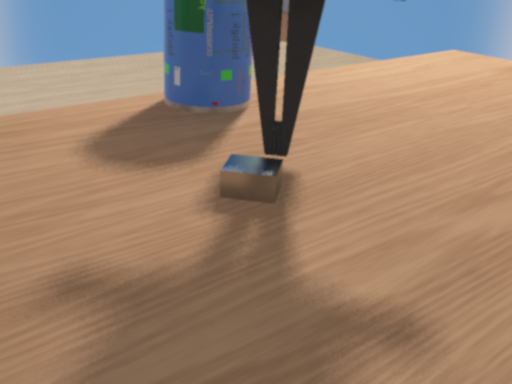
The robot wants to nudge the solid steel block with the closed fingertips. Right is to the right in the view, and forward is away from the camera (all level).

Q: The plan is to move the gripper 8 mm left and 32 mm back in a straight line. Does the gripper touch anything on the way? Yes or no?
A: Yes
